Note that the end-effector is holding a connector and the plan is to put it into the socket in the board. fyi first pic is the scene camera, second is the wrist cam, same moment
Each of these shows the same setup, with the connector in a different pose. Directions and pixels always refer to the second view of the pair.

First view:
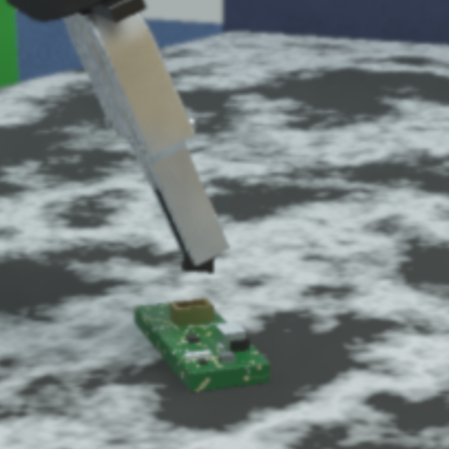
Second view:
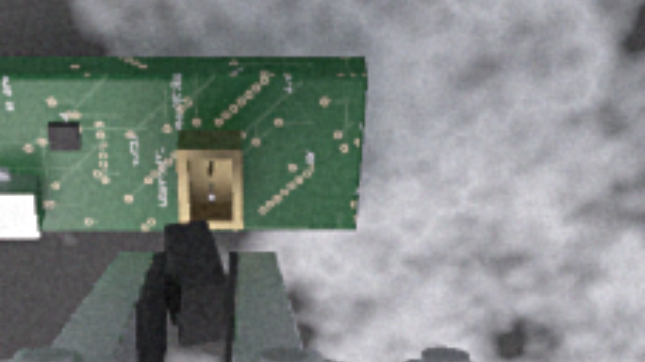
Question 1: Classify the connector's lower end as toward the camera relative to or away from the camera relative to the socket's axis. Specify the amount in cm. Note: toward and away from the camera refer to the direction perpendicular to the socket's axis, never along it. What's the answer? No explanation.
0.2 cm away

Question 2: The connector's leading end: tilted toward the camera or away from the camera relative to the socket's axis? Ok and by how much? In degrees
10.2 degrees toward
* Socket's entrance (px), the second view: (210,191)
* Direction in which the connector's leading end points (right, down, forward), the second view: [-0.26, -0.73, 0.63]

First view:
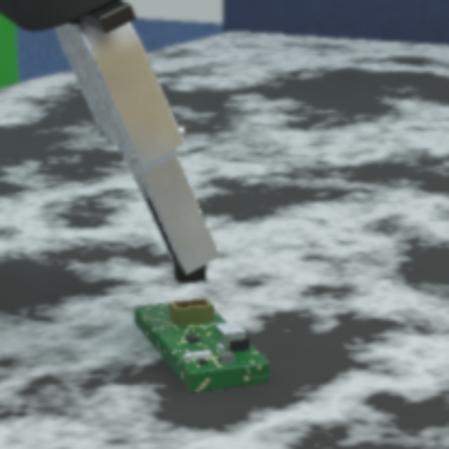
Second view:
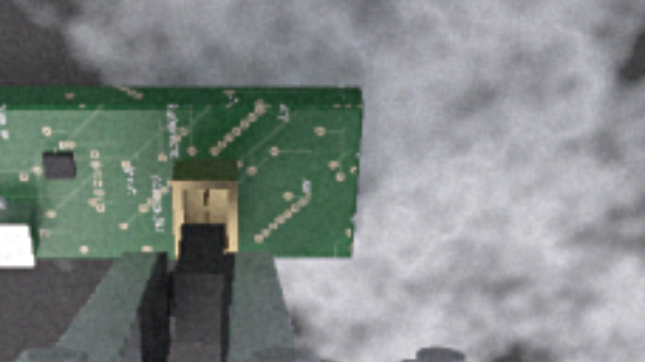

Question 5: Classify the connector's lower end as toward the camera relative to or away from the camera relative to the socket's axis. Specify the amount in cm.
0.0 cm

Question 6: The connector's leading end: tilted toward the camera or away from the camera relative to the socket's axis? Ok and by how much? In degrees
0.0 degrees
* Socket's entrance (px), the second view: (205,220)
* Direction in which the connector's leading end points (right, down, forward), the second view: [0.00, -0.61, 0.79]

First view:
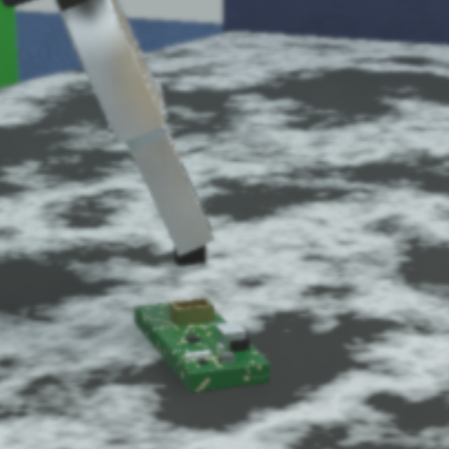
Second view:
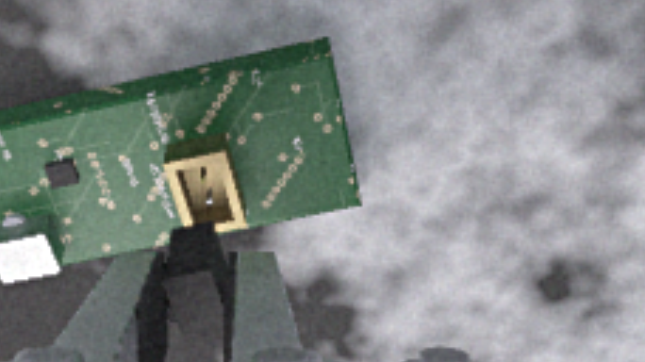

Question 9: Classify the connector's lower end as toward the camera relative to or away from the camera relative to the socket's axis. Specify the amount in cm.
0.0 cm

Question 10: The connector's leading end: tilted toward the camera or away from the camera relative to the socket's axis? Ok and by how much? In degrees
0.1 degrees toward
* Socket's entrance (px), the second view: (205,196)
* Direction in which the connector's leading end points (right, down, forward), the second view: [0.00, -0.61, 0.79]

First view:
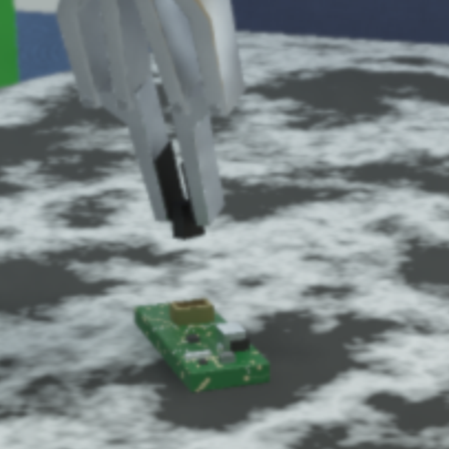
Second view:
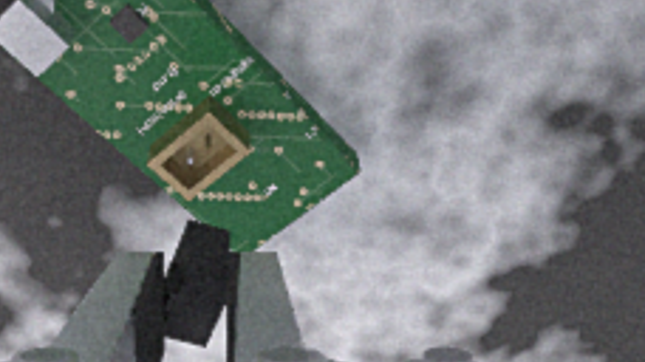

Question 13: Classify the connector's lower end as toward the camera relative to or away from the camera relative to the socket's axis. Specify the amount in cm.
0.1 cm away

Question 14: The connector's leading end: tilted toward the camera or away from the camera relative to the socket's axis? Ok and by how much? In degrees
1.9 degrees toward
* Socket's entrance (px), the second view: (198,158)
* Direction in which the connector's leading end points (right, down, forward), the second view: [-0.03, -0.64, 0.77]
